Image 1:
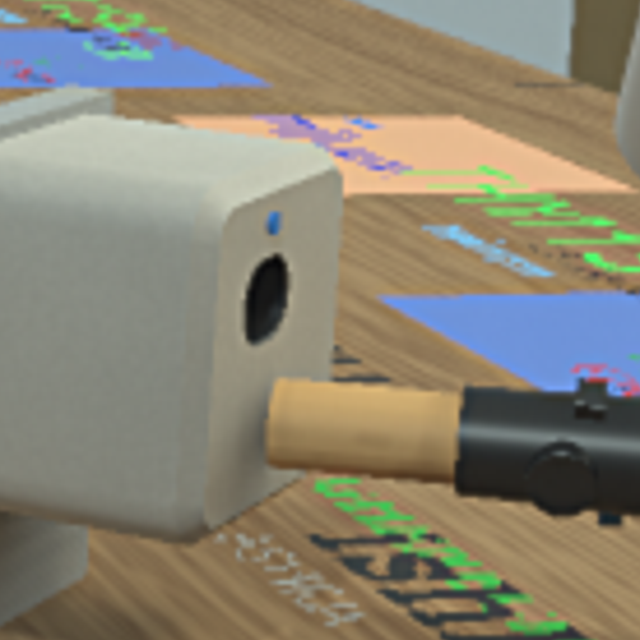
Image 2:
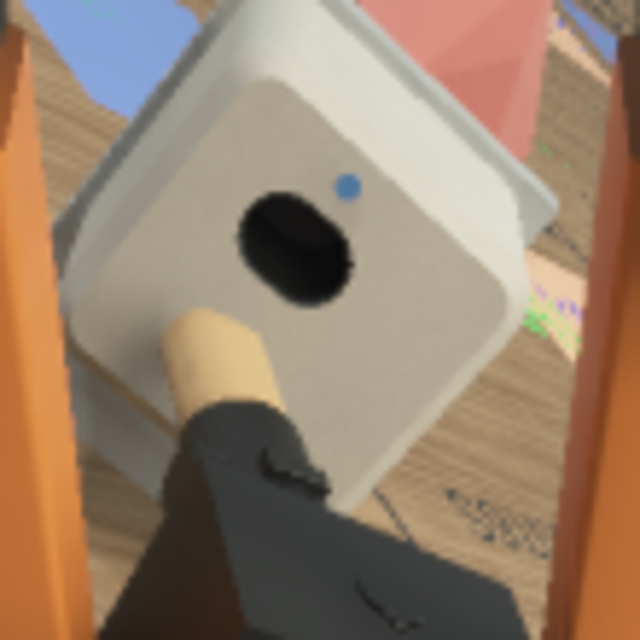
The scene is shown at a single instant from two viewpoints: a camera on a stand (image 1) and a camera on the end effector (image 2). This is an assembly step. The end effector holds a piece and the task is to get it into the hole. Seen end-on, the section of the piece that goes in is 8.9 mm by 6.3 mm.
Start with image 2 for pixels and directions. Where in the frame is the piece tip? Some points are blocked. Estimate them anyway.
(212, 350)

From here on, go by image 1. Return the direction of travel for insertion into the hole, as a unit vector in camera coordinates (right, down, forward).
[-0.88, -0.11, 0.47]

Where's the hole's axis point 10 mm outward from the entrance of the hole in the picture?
(382, 318)

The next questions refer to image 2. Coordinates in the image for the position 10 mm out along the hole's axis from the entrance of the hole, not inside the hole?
(290, 292)

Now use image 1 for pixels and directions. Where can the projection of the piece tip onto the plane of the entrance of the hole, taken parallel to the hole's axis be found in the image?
(257, 420)

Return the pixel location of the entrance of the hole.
(266, 300)

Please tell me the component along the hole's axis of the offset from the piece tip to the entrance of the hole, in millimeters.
1.3

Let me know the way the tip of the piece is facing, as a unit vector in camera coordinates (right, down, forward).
[-0.97, -0.07, 0.22]

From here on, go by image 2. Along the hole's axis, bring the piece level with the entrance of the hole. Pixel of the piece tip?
(213, 344)

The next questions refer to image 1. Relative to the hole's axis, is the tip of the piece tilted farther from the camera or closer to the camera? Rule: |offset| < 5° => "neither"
Closer

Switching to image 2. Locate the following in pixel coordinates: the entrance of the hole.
(295, 250)

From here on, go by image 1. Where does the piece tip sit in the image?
(272, 422)

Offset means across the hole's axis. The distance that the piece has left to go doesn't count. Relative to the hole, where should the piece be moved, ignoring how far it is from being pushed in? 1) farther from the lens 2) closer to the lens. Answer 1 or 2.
2

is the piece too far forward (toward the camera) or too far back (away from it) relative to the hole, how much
too far back, 2.3 mm

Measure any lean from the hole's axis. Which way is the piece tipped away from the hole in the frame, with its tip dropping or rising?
dropping

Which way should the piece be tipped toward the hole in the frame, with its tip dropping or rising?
rising

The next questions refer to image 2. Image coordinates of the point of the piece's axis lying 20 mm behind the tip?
(251, 486)

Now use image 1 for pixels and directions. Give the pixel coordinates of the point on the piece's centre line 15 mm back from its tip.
(458, 439)

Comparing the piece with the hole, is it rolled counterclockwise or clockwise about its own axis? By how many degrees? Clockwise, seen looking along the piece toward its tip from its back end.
10° counterclockwise

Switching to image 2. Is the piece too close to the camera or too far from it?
Too far

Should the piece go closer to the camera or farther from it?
Closer
